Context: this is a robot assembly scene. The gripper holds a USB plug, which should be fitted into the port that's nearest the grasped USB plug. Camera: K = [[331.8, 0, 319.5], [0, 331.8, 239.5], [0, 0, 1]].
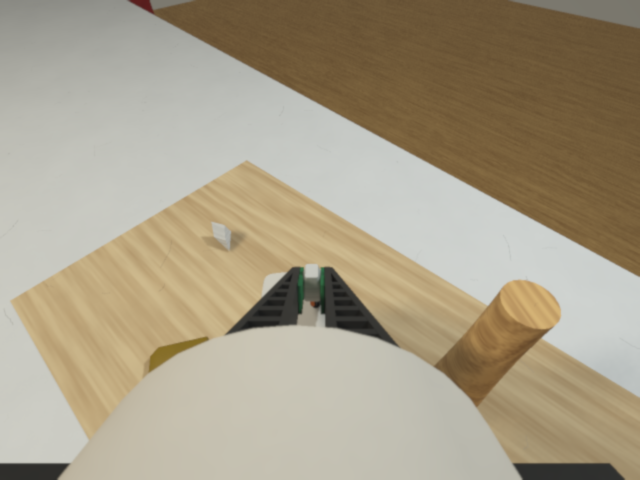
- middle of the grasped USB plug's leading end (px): x=312, y=299
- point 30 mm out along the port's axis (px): x=304, y=267
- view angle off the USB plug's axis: 30°

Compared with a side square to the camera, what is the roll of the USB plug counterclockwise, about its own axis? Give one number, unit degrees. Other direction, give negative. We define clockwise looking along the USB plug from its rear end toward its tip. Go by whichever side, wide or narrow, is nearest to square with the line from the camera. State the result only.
-2
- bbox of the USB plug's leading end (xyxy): [310, 293, 315, 306]
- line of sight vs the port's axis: 32°
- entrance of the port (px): x=316, y=299
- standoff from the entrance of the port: 4.1 mm

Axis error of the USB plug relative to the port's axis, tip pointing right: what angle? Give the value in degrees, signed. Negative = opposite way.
-10
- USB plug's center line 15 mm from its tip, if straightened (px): x=306, y=284

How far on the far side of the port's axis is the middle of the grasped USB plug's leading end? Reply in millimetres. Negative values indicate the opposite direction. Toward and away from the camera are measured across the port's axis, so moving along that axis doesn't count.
-1.9

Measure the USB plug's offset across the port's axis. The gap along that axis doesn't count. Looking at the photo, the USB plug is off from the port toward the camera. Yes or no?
Yes
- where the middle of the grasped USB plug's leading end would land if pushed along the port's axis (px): x=314, y=303
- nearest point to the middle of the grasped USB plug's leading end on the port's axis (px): x=314, y=295

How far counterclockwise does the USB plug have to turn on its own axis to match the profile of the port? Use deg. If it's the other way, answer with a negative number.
-1
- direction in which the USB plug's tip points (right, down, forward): [0.00, 0.65, 0.76]
